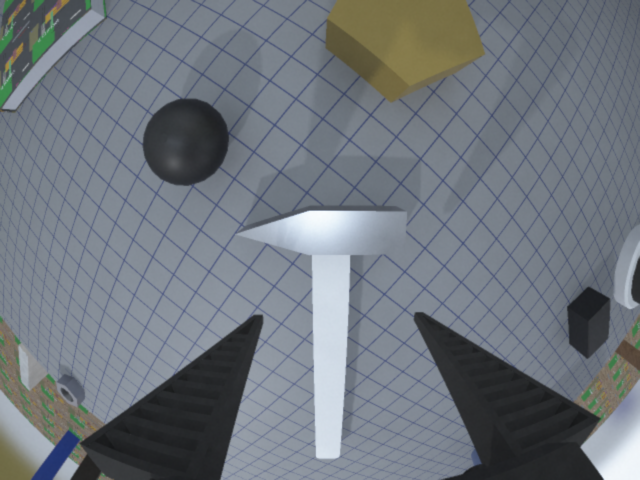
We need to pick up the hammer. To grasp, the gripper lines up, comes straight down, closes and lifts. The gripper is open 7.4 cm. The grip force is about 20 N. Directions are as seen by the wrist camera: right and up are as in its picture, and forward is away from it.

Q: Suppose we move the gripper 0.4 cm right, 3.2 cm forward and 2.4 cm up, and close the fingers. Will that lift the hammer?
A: Yes.

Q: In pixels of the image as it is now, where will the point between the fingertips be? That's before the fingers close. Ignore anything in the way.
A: (343, 264)

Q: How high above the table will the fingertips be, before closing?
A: 0.4 cm

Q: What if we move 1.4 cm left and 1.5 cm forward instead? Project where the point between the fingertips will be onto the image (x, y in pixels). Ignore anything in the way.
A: (311, 311)

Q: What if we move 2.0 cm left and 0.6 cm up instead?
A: (297, 306)
